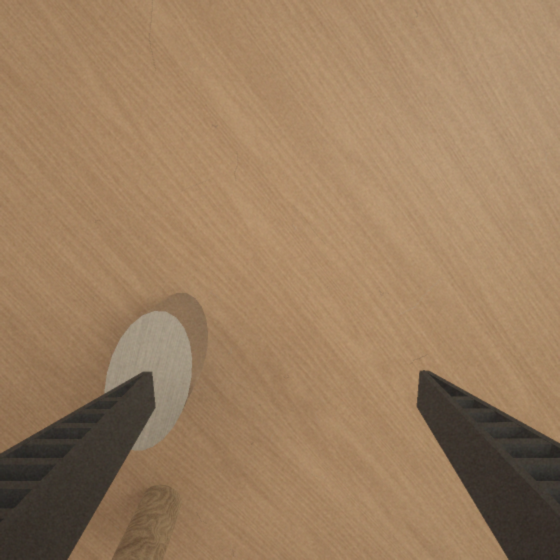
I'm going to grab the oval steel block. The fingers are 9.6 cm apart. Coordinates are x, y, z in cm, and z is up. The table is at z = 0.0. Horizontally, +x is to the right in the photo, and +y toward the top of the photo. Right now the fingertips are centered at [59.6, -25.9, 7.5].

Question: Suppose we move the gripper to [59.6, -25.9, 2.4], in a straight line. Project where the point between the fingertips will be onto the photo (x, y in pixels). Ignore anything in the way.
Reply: [284, 337]

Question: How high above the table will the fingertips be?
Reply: 2.4 cm

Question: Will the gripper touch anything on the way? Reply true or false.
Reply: true

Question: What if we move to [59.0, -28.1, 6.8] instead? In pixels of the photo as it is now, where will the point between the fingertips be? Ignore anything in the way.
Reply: [270, 430]

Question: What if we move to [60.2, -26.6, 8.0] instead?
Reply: [302, 415]
